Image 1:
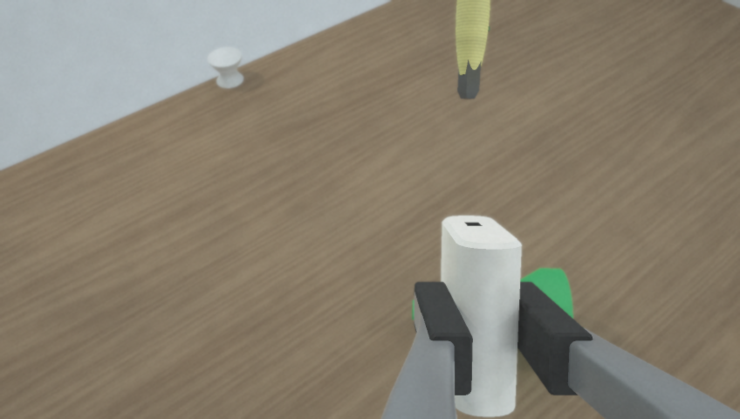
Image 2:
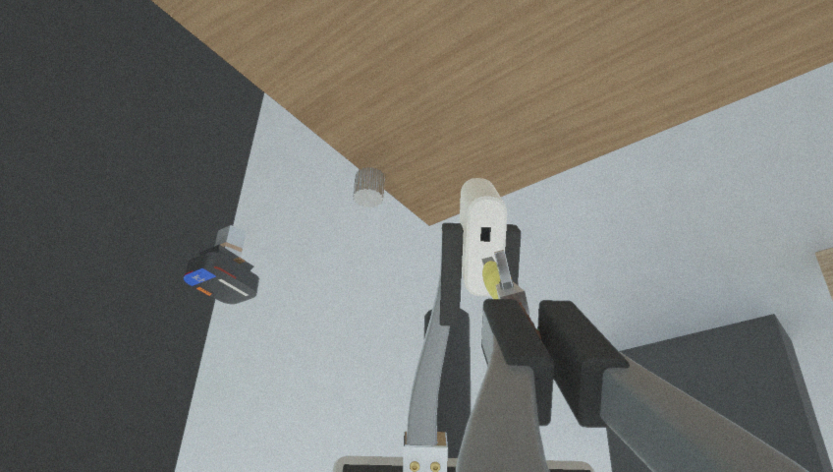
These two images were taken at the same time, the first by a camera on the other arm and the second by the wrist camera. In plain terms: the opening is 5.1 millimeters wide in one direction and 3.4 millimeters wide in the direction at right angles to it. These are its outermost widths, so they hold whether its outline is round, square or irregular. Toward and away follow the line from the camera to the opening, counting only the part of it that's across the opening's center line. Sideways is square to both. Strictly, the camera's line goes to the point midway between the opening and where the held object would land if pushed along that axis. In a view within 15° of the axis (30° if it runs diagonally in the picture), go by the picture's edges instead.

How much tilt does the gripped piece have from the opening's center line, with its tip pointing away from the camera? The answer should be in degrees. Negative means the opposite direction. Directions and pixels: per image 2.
+1.1

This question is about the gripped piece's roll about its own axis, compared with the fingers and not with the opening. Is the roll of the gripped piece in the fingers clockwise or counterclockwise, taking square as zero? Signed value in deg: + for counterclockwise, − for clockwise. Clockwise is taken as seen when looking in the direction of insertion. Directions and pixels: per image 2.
+15.8

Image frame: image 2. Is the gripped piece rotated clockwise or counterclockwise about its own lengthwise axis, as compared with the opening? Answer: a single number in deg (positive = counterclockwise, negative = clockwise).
+15.7

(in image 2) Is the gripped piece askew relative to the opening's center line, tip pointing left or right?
left

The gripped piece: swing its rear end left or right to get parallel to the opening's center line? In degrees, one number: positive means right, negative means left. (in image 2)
-3.0

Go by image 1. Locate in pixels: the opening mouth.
[473, 223]

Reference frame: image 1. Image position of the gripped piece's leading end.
[467, 98]

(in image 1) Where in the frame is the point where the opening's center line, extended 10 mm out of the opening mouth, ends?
[474, 181]

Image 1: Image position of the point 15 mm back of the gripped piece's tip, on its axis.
[471, 29]

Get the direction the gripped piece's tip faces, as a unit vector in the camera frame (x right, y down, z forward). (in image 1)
[-0.04, 0.99, 0.12]

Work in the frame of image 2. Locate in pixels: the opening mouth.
[485, 234]

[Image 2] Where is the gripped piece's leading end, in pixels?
[487, 263]

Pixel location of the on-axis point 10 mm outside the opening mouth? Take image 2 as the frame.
[488, 242]

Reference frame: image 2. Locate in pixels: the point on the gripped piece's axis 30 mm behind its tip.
[505, 295]

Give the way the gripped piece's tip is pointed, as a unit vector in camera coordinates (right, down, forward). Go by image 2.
[-0.04, -0.22, 0.97]

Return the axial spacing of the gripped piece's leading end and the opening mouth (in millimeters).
28.6 mm

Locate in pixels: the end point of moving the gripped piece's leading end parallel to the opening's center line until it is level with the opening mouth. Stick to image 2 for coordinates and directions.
[478, 238]

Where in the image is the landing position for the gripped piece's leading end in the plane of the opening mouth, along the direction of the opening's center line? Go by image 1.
[464, 225]

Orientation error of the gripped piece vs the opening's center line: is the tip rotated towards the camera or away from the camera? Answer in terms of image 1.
towards
